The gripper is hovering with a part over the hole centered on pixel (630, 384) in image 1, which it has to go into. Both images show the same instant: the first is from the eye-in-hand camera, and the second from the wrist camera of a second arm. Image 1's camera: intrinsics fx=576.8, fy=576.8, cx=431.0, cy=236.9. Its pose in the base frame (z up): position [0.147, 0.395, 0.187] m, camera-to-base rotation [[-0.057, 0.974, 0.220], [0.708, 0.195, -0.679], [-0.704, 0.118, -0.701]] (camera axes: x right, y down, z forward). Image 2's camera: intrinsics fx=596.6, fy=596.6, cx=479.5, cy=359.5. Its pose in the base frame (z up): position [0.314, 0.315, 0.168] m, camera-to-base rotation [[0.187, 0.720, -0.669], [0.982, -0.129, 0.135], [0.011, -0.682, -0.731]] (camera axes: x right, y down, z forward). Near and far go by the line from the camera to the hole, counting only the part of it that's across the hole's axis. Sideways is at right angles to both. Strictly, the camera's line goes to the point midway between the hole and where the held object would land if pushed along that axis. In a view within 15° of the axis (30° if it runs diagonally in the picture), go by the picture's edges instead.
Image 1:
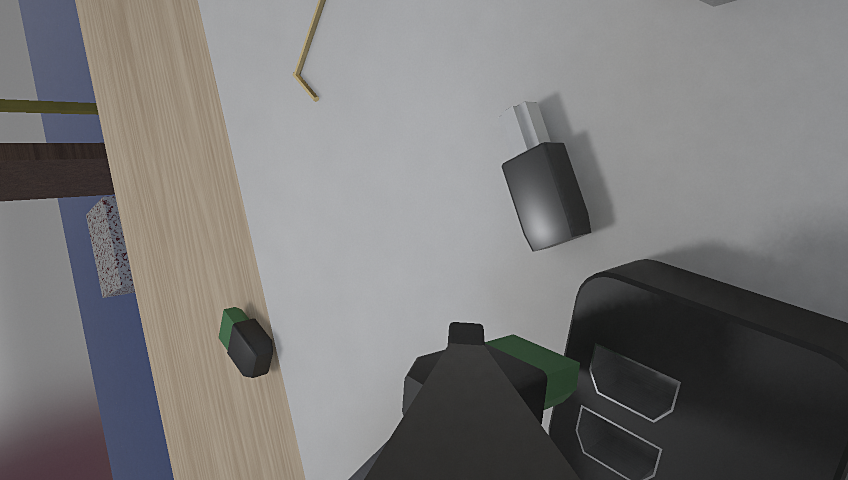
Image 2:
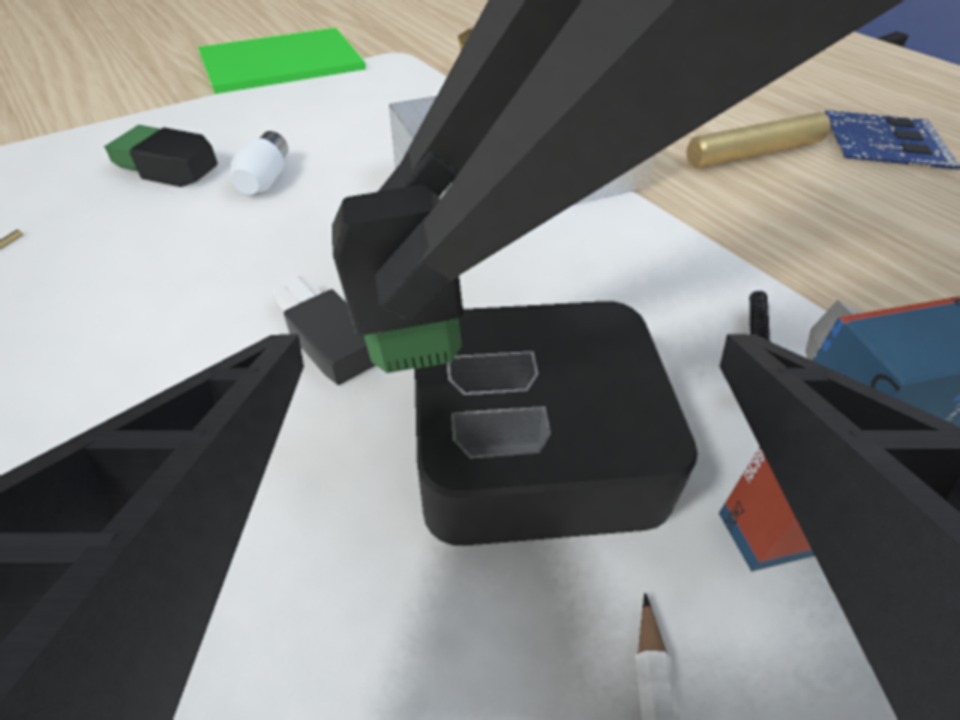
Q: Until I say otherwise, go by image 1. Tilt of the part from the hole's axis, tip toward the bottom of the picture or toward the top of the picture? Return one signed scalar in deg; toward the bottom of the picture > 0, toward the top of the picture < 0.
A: 4
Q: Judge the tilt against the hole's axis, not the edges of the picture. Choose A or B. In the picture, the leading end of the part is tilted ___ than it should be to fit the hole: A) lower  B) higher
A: A
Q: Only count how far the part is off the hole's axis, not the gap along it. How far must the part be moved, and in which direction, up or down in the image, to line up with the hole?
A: 13.8 mm down
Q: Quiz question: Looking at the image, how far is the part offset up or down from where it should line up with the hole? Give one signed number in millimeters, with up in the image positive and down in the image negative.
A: +13.8 mm
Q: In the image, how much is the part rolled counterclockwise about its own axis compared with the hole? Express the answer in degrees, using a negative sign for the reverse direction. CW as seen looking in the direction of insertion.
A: 5
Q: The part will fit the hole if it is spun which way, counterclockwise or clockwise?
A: clockwise
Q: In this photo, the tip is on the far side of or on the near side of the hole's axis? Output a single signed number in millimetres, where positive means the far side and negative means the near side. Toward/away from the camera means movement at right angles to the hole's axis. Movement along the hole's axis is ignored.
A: 13.2
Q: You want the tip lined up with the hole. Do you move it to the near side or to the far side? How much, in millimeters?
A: Near side, 13.2 mm
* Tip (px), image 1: x=542, y=368
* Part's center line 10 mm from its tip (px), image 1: x=518, y=377
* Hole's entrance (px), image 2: x=492, y=372
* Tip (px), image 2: x=416, y=350
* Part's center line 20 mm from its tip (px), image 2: x=403, y=286
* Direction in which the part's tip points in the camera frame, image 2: [0.07, 0.69, 0.72]
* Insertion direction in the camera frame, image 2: [-0.01, 0.68, 0.73]
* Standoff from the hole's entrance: 11.2 mm
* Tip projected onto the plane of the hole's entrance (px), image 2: x=419, y=381
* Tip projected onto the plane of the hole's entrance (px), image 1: x=565, y=357
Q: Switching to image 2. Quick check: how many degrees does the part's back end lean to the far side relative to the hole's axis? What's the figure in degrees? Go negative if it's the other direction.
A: 1
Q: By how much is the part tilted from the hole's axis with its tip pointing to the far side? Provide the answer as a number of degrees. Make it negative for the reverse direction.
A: -1
